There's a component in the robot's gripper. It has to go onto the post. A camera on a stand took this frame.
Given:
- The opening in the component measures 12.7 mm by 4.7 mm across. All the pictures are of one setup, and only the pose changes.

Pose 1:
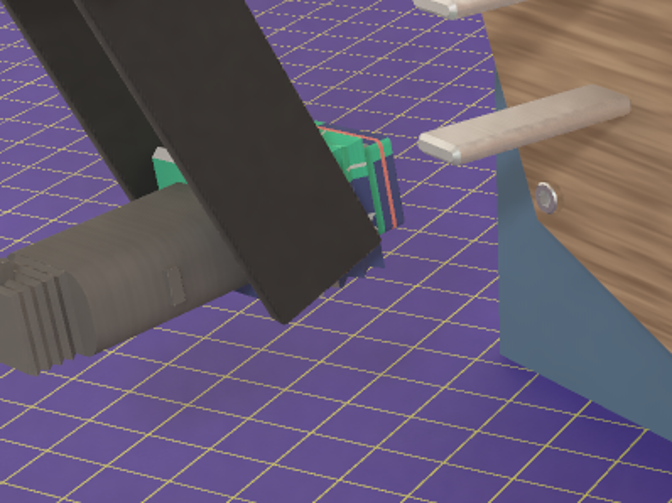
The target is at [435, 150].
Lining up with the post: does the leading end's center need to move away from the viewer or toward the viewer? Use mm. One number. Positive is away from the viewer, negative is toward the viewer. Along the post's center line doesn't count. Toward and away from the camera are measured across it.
1.7

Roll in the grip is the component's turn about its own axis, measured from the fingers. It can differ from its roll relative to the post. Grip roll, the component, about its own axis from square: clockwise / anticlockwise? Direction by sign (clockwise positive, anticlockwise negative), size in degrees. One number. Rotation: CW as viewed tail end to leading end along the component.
-5

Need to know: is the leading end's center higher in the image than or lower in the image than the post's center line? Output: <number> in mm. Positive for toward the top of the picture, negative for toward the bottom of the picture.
0.8

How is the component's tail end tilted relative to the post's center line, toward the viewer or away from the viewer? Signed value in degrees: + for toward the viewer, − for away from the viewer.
2

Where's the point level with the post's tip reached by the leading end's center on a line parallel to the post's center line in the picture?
[439, 144]

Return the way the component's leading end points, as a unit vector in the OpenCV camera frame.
[0.80, -0.35, 0.49]

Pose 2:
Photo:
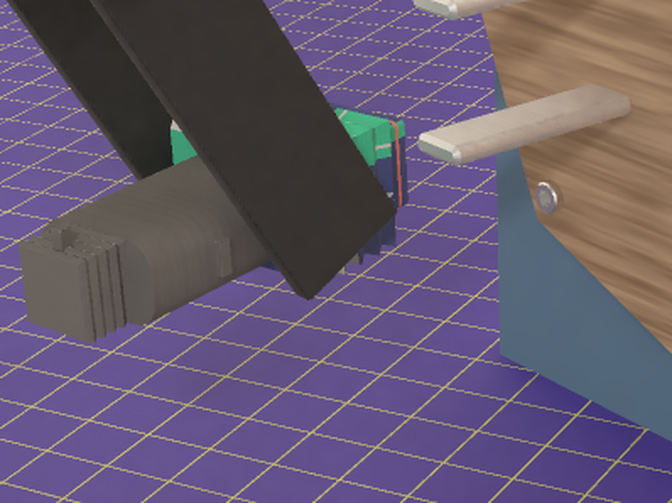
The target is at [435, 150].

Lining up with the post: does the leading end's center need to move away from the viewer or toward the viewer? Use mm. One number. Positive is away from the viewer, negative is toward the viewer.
-6.8

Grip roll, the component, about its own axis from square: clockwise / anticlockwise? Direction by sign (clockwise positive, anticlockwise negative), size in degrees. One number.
0

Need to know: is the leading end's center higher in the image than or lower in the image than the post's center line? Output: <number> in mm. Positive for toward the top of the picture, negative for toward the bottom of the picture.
4.2

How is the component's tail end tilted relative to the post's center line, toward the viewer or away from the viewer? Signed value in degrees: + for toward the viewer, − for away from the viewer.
12

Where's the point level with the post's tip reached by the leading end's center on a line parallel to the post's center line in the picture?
[407, 133]

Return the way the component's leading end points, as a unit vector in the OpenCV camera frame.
[0.70, -0.33, 0.63]

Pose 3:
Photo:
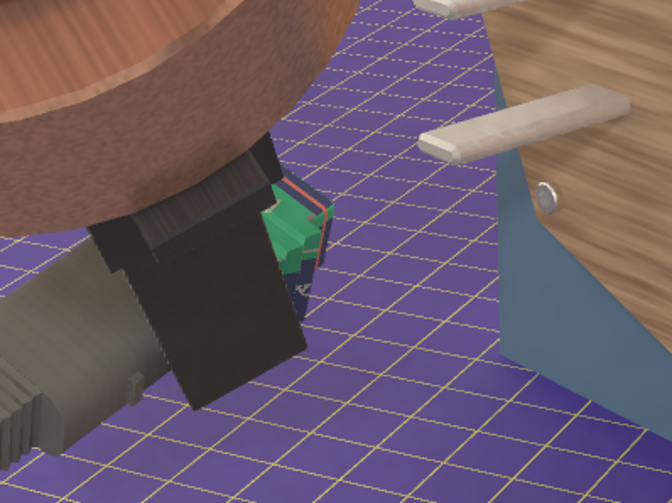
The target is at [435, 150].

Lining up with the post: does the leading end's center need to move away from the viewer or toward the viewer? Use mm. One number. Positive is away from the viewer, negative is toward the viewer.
-3.5

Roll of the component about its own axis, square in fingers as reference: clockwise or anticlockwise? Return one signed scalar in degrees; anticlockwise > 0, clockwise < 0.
6

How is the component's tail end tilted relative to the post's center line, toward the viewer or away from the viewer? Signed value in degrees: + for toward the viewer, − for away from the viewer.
5

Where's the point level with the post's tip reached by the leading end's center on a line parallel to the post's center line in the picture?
[423, 152]

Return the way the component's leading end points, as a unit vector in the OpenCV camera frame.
[0.69, -0.50, 0.52]

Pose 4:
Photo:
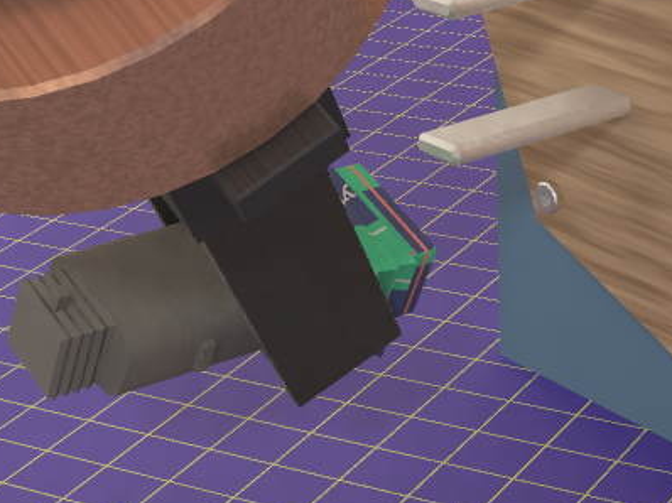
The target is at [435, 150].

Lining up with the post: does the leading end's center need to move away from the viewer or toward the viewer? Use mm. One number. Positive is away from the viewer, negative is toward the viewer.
-8.0

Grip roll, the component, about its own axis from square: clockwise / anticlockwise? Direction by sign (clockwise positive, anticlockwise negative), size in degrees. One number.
0

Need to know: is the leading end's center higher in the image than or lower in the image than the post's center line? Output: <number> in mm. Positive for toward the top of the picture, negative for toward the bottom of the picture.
-11.7

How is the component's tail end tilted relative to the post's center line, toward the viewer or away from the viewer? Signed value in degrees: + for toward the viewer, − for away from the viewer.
3

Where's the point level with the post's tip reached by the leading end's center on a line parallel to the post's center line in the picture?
[429, 223]

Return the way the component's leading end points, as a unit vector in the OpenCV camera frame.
[0.83, -0.23, 0.51]

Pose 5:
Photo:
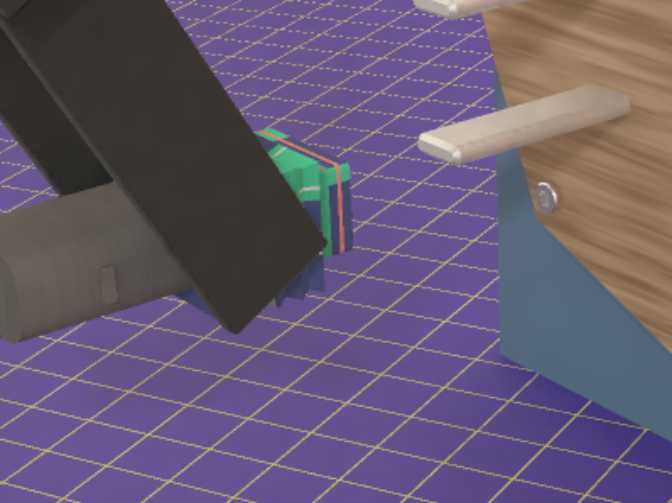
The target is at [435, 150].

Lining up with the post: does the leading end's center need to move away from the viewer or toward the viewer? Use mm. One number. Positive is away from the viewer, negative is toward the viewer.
0.0

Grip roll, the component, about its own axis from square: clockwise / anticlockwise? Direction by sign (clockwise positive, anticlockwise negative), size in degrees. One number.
0

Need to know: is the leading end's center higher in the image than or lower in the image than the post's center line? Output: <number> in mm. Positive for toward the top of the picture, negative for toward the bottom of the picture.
0.0

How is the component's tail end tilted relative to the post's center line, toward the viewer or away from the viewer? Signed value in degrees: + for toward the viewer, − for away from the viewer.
0

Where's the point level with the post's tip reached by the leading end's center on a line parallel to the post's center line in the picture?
[435, 150]

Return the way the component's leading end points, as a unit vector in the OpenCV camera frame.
[0.85, -0.25, 0.46]

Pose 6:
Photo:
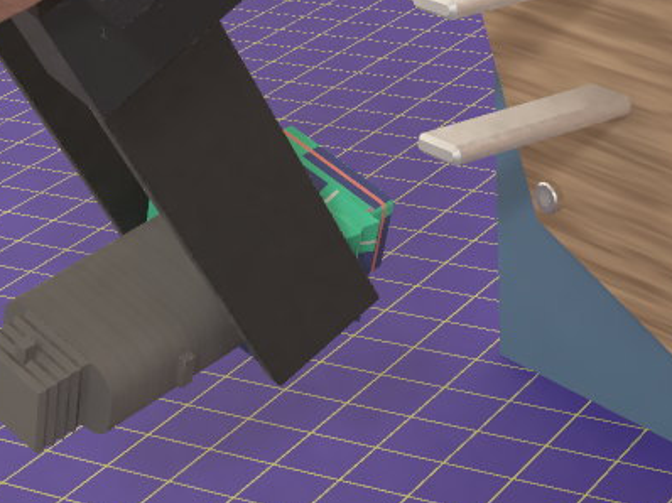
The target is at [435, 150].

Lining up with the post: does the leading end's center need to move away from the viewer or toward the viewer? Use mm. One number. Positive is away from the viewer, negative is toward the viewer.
4.5

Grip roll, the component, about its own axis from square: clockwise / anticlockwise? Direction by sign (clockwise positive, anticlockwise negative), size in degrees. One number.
13

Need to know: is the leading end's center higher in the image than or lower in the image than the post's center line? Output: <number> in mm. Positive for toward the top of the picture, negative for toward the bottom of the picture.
-2.4

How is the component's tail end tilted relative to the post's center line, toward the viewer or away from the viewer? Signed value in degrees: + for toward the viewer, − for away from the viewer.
6

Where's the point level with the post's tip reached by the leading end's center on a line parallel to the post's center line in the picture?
[454, 160]

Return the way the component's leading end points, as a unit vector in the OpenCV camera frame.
[0.72, -0.43, 0.54]
